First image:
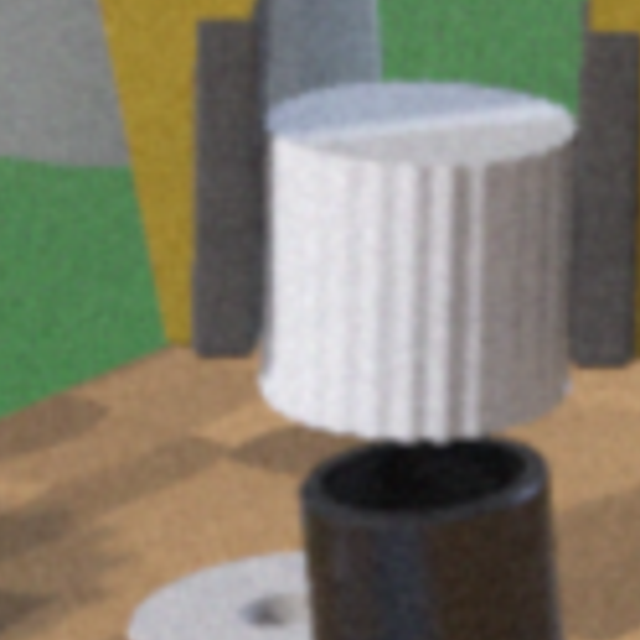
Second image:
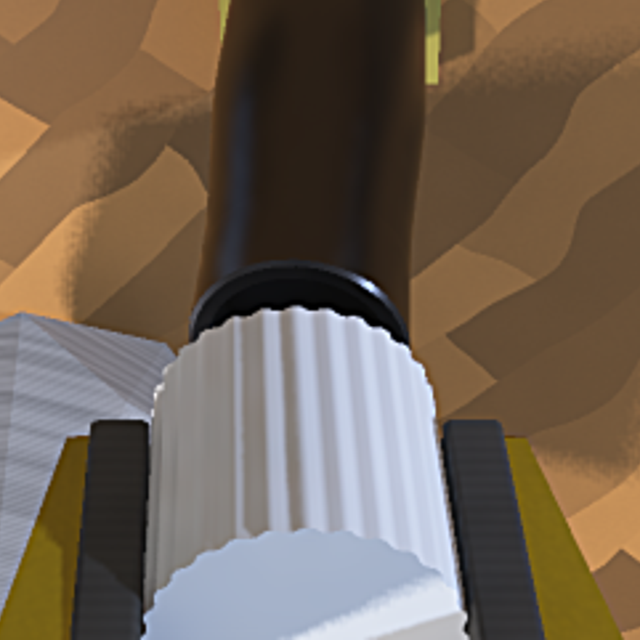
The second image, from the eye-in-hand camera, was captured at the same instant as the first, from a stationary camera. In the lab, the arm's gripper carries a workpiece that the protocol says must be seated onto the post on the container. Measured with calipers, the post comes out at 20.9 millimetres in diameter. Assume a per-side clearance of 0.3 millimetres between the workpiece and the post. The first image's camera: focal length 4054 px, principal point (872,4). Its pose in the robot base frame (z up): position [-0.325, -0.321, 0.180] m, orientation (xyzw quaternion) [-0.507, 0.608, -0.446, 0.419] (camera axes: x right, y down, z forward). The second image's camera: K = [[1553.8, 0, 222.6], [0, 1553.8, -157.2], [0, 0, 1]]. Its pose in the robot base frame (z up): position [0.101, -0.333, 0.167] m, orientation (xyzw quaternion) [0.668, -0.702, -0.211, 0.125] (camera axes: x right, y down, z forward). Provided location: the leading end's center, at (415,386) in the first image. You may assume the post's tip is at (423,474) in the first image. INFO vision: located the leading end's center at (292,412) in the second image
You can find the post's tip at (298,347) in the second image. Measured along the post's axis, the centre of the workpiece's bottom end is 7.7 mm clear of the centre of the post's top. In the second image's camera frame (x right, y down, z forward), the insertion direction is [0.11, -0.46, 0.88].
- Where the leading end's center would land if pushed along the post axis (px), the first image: (423,474)
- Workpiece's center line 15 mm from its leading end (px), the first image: (419,210)
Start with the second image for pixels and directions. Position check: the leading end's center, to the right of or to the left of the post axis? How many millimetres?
0.0 mm
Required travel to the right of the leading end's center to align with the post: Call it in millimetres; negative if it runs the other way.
0.0
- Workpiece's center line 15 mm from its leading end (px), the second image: (300,557)
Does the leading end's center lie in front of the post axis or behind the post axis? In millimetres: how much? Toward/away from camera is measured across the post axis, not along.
0.1 mm behind
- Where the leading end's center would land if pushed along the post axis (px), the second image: (298,348)
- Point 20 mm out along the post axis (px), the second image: (282,529)
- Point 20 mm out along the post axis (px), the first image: (402,242)
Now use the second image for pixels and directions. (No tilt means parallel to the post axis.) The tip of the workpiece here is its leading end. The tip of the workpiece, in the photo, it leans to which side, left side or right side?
left
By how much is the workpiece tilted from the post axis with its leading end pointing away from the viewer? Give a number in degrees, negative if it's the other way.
+1
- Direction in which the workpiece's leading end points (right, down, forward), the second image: [0.00, -0.46, 0.89]
